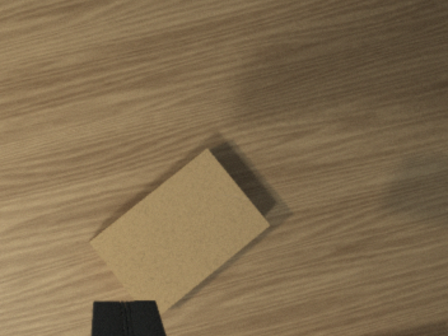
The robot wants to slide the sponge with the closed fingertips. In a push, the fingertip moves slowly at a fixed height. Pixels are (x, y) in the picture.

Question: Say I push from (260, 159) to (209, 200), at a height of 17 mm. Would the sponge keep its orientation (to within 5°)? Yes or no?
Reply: Yes
